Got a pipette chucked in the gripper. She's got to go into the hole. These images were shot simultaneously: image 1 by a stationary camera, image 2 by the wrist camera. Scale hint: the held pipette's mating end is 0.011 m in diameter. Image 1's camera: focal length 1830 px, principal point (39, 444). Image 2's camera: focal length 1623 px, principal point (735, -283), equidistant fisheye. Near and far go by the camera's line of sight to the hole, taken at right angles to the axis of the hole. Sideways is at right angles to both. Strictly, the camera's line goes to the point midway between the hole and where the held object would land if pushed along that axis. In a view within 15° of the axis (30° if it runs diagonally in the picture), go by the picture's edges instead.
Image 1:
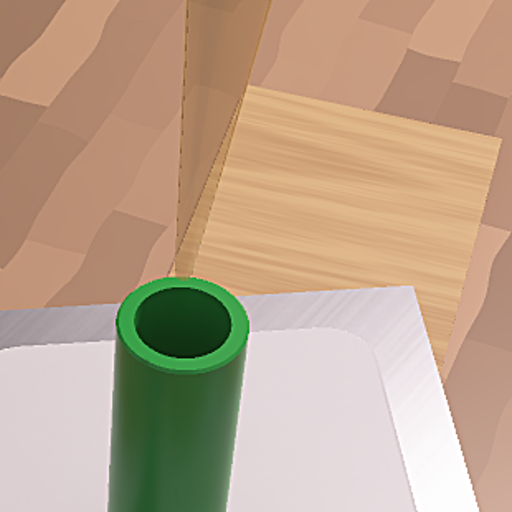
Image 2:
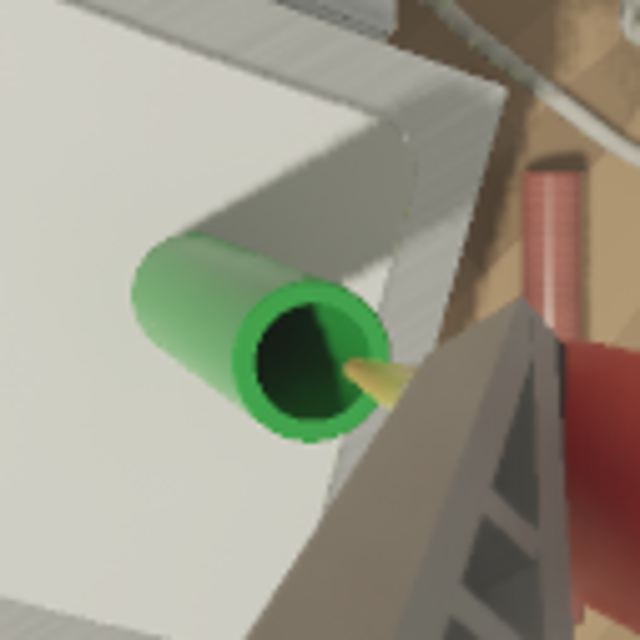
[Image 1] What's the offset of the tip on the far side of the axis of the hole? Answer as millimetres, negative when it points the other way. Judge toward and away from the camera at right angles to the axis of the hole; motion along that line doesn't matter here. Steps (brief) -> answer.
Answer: Image 1: tip at (183, 274), hole at (182, 322)
Image 2: tip at (354, 368), hole at (313, 362)
Let g be the gap along the axis, d the offset away from image 1's camera, and s the offset to the right in image 1
s ≈ -0.5 mm
In image 1 it looks 6.2 mm out along the axis: 0.68 g + 0.73 d = 6.2
In image 2 it looks -1.5 mm across the axis (down is positive): 1.0 d + 0.02 s = -1.5
Solving: g = 10.7 mm, d = -1.5 mm
Final answer: -1.5
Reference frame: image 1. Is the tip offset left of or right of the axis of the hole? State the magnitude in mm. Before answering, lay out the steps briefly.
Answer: Tip at (183, 274), hole at (182, 322)
Gap along the axis ≈ 10.6 mm
Pushed straight in, it lands at (178, 329)
Its miss has a component of 3.6 px left
Scale that way ≈ 7.47 px/mm
Offset = 3.6 / 7.47 = 0.5 mm
Final answer: 0.5 mm left
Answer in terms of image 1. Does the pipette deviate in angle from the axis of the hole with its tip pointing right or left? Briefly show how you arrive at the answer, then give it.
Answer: Tip at (183, 274)
30 mm back along its center line: (212, 97)
If it were straight, that would be at (198, 93)
The difference has a component of 14.3 px right
At about 8.6 px/mm, that's 14.3 / 8.6 = 1.7 mm
Its tail end leans asin(1.7 / 30) = 3° that way, so its tip points left
Final answer: Left
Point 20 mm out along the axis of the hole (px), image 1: (192, 213)
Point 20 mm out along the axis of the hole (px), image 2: (375, 395)
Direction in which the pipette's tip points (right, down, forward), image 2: [-0.49, 0.24, 0.84]
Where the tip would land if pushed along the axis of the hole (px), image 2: (323, 352)
